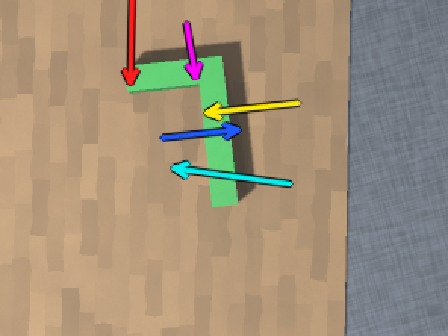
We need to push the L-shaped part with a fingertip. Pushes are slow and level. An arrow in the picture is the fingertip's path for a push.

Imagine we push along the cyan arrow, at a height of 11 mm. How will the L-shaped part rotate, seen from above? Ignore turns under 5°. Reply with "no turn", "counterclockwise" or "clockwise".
clockwise
